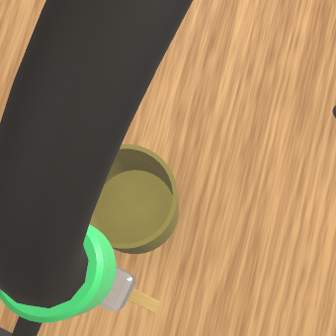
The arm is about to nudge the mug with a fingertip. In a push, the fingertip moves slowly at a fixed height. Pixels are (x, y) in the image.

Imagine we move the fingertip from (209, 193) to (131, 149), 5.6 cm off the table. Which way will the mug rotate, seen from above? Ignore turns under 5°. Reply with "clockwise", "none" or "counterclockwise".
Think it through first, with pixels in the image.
In the image, it goes mostly left.
The center of mass is at (126, 199).
The push's line passes above the center of mass.
Pushing left, above the center of mass, turns it counterclockwise.
Answer: counterclockwise
